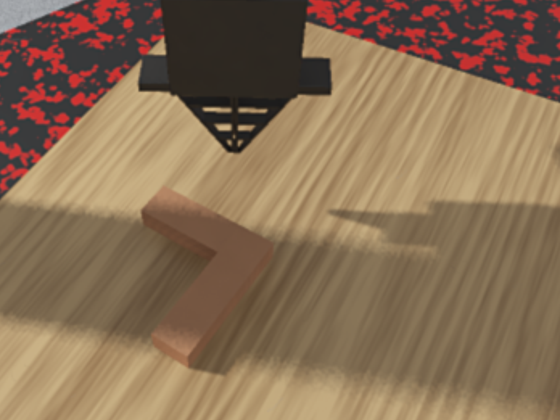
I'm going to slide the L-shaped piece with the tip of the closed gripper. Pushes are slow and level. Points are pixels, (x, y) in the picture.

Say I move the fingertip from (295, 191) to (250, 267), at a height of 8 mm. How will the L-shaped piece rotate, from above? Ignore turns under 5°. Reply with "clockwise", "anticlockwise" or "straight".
clockwise
